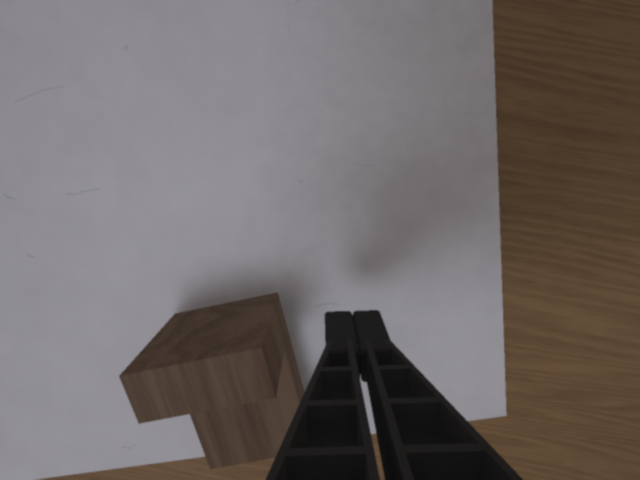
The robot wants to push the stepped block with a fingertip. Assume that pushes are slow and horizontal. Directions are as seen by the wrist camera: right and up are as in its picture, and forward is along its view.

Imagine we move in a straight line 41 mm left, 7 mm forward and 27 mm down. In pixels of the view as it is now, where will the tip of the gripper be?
(243, 391)

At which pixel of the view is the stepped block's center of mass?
(234, 376)

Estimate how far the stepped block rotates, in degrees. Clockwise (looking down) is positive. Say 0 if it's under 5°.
0

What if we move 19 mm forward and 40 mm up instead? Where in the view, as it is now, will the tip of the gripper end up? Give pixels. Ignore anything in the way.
(348, 216)

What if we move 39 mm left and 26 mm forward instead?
(257, 309)

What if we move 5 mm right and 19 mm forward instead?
(358, 312)

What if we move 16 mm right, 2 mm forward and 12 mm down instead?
(394, 355)

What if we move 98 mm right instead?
(624, 323)
